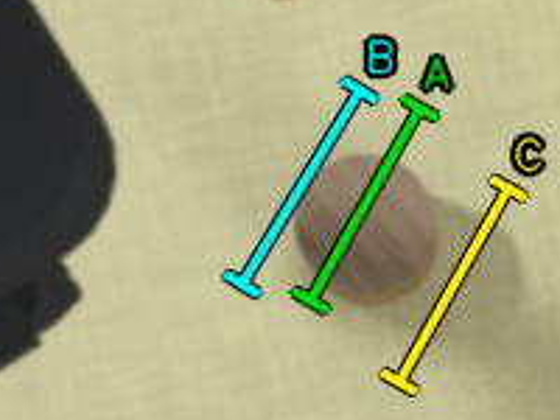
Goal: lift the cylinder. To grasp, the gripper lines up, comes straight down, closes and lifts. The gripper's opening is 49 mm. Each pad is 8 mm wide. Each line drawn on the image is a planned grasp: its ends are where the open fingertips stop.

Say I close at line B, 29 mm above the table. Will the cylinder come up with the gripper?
No.
